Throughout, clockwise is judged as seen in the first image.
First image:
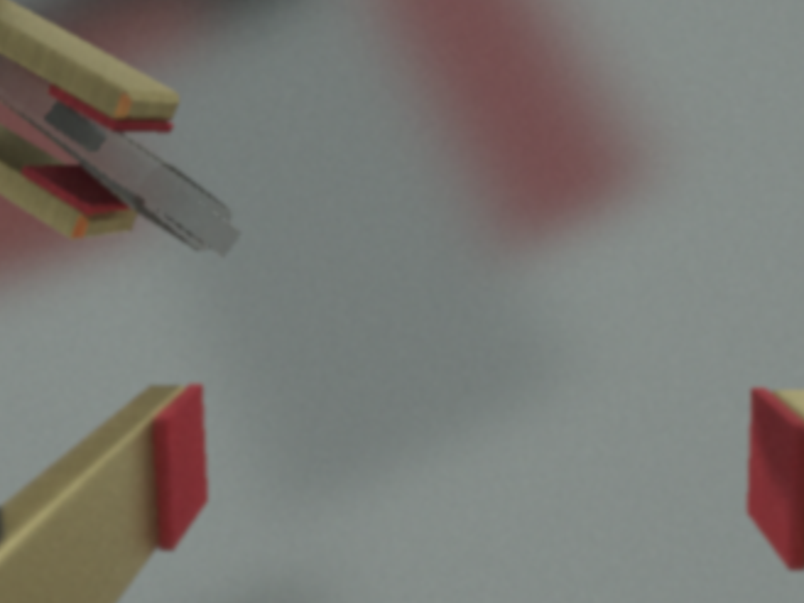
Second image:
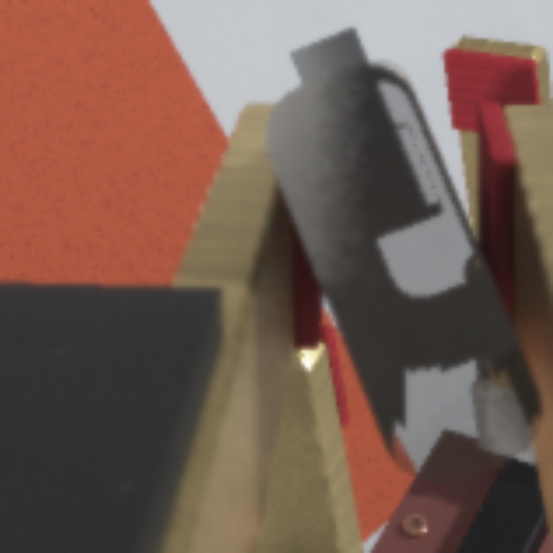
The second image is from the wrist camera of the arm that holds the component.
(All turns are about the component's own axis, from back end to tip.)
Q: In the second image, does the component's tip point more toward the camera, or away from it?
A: Away
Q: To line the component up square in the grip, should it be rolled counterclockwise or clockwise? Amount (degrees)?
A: Counterclockwise, 22 deg
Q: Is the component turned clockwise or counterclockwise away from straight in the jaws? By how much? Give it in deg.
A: Clockwise, 22 deg
